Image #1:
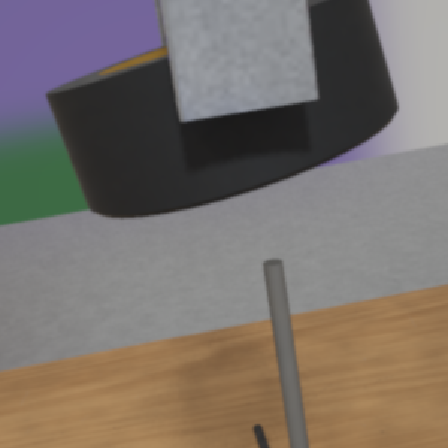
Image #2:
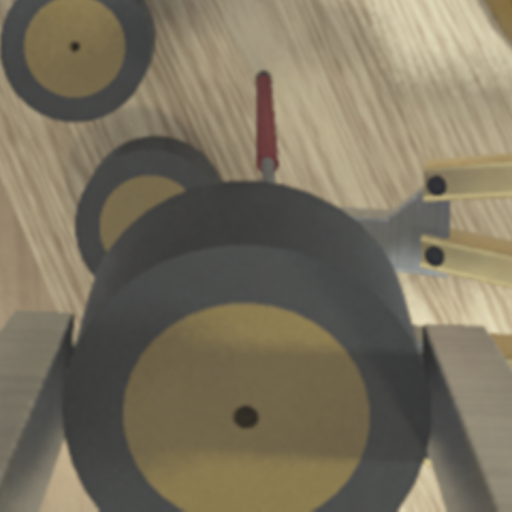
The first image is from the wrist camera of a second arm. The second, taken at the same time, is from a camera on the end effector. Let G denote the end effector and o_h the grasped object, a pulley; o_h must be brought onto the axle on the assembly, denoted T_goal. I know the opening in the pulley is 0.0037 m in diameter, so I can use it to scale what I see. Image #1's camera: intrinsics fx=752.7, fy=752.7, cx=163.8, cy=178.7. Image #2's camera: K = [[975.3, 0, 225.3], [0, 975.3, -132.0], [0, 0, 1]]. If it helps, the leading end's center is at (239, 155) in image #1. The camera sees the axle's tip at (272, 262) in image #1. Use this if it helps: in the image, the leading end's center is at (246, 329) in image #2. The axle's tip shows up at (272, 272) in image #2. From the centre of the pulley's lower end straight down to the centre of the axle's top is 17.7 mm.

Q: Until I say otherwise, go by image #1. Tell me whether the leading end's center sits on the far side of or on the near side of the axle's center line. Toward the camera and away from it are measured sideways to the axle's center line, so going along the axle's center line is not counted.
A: far side

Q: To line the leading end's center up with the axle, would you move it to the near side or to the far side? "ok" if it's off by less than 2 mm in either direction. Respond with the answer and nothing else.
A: near side

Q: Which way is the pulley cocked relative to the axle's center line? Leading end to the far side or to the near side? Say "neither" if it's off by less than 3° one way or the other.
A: neither

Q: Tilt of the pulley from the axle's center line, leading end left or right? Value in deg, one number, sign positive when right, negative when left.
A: 9

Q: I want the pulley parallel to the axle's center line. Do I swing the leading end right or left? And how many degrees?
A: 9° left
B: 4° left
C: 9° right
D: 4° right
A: A

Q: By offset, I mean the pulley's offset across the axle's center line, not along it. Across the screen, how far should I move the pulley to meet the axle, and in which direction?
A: 3 mm to the right

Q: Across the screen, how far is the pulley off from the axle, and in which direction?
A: 3 mm to the left
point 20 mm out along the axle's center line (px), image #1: (255, 143)
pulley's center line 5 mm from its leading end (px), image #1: (229, 127)
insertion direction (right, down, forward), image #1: [0.17, 0.97, 0.19]
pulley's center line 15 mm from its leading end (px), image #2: (246, 392)
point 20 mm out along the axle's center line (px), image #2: (274, 322)
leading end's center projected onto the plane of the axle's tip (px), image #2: (247, 285)
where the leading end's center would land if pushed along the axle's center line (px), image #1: (254, 256)
